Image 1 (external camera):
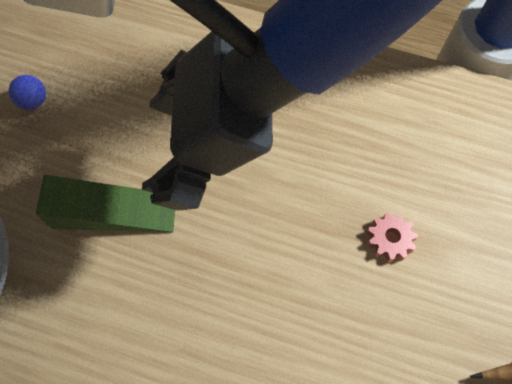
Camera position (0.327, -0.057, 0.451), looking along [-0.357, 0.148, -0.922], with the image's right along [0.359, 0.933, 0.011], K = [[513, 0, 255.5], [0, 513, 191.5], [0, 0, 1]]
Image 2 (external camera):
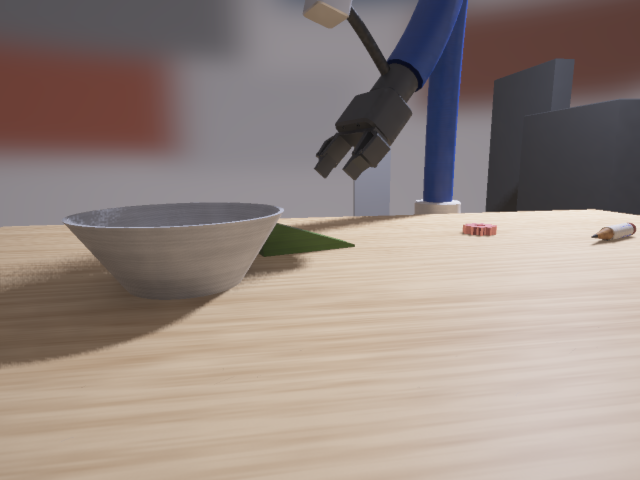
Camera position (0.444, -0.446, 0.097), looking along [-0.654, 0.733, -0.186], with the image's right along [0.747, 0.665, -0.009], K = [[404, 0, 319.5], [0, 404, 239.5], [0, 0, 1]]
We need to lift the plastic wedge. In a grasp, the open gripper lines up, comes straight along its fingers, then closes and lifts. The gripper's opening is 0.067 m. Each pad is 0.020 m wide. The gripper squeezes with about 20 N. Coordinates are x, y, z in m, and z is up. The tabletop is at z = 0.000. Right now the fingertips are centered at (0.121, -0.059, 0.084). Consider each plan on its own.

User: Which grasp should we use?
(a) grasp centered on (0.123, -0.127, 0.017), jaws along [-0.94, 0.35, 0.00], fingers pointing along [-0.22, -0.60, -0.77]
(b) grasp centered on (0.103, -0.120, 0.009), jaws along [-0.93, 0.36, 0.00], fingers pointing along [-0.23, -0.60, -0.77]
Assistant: (a)

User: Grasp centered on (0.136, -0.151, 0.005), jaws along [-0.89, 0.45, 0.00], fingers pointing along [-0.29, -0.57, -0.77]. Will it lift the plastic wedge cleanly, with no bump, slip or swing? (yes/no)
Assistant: no

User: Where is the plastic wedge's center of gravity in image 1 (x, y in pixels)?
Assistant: (94, 206)

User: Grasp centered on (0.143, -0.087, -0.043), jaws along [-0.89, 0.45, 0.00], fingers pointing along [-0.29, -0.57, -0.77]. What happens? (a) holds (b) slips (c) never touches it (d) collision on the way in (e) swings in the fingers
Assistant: d

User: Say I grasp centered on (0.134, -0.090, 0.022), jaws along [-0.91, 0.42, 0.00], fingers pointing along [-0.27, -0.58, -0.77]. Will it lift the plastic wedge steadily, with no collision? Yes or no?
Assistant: No

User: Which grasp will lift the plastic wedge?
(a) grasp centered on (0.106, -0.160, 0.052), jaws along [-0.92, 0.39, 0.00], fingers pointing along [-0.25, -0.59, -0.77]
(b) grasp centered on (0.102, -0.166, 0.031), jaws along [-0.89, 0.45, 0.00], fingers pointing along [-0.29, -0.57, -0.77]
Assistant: (b)

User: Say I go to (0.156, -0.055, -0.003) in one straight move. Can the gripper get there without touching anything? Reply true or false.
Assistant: false
